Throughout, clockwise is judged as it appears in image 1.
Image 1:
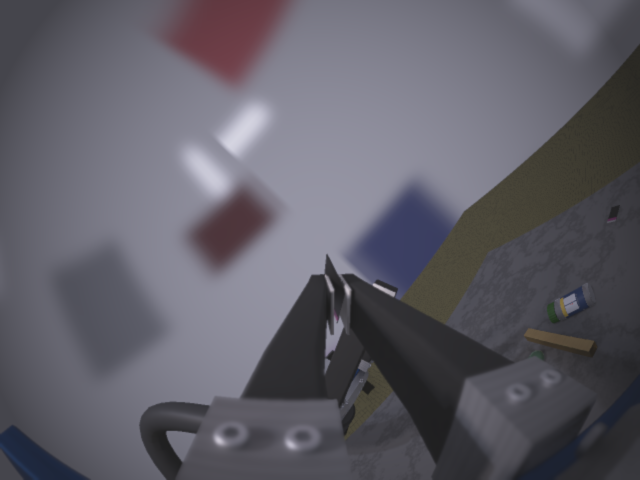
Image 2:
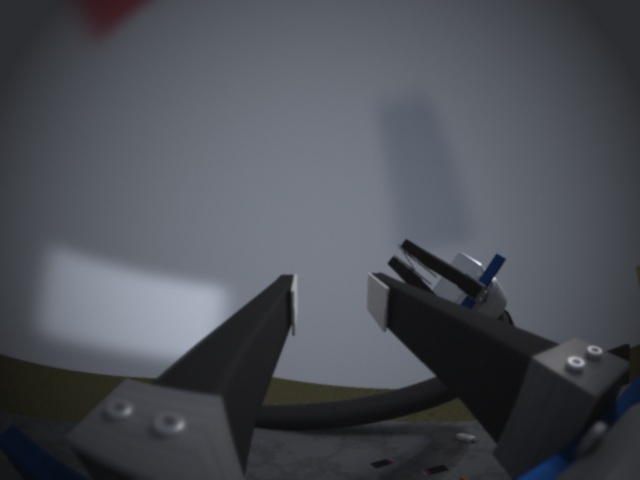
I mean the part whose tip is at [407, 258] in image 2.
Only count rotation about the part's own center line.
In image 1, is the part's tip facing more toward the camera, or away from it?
Away
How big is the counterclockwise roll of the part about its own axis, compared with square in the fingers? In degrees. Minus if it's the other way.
19.5
